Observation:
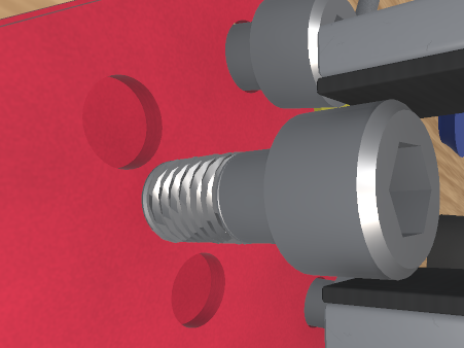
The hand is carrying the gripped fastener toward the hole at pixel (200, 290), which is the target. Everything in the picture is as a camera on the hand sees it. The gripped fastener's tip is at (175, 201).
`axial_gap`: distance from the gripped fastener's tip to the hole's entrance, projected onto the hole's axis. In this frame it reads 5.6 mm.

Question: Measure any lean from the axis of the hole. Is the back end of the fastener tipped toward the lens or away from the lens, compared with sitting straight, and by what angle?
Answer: Toward the lens, 6°

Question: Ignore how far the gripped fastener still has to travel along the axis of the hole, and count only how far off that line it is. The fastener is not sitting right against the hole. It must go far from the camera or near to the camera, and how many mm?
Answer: Far from the camera, by 17 mm.

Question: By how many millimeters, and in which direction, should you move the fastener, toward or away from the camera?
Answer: 17 mm away from the camera

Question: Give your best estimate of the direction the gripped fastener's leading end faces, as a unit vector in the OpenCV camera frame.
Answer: [-0.85, 0.02, 0.53]

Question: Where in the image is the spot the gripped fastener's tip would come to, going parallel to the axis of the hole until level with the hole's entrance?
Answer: (154, 199)

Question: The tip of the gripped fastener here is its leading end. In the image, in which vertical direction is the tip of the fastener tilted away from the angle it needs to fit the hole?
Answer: Down

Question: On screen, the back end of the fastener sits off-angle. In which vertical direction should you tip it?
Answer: Down

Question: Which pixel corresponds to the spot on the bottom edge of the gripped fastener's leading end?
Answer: (170, 238)

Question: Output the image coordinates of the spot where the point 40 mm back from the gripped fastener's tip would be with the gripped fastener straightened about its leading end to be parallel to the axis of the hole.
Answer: (368, 217)

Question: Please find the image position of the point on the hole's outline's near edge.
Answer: (172, 289)

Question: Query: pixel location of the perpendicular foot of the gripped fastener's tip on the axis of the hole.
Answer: (219, 293)

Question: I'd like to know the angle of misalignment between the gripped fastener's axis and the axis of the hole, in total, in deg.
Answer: 8 degrees
